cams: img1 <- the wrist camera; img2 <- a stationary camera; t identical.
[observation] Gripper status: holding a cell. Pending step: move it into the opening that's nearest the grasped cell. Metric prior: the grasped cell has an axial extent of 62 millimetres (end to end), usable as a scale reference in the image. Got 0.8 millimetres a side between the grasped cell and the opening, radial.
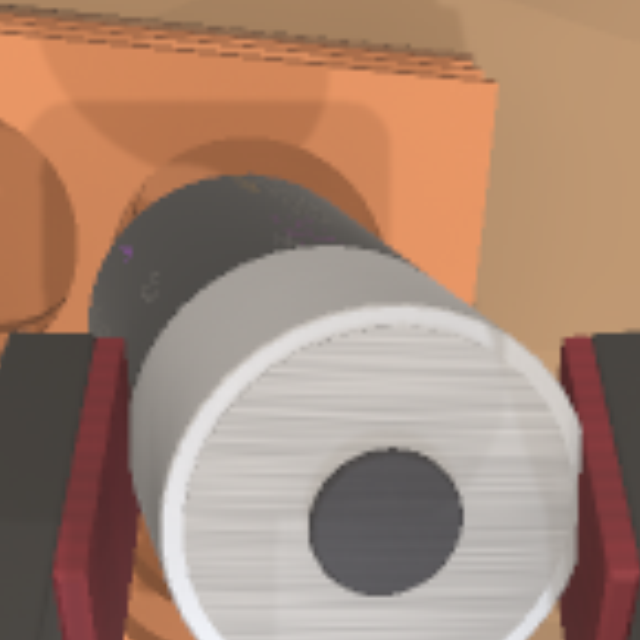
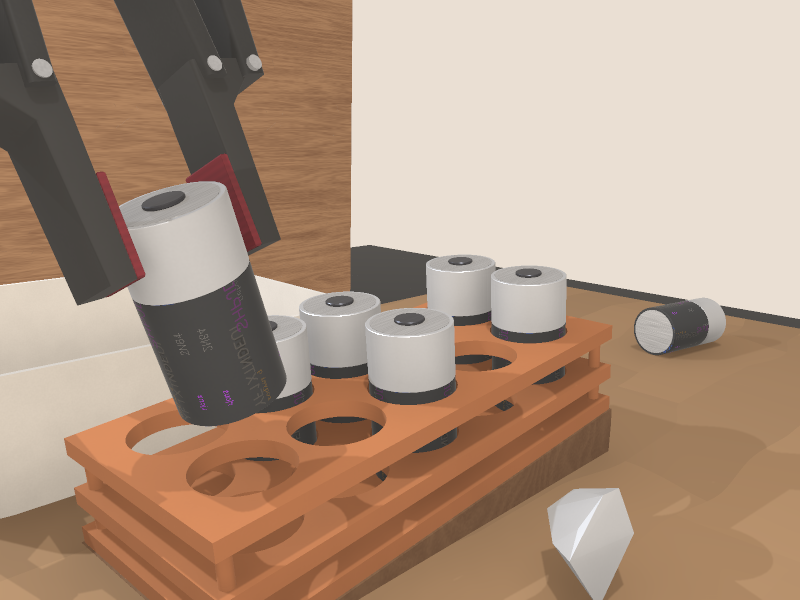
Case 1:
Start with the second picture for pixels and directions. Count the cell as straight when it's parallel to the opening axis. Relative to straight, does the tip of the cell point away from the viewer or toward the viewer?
away

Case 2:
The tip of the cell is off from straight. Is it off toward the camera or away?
away

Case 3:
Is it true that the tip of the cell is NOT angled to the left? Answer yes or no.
yes

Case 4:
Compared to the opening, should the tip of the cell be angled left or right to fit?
Left.

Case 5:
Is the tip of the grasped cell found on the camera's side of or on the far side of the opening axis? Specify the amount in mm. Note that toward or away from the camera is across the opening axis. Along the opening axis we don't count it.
0 mm

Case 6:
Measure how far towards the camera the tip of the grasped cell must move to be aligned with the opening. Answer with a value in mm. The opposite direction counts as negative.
0
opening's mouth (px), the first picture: (247, 273)
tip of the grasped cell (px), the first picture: (238, 321)
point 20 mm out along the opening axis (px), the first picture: (238, 310)
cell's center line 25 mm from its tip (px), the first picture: (284, 385)
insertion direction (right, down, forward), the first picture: [0.00, -0.07, 1.00]
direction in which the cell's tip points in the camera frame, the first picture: [-0.23, -0.08, 0.97]
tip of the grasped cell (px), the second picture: (233, 392)
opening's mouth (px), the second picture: (243, 466)
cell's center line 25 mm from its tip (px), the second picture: (207, 321)
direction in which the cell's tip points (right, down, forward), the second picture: [0.20, 0.87, 0.45]
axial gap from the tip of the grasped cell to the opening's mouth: 25 mm
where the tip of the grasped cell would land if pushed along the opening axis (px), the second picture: (242, 466)
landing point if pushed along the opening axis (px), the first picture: (249, 274)
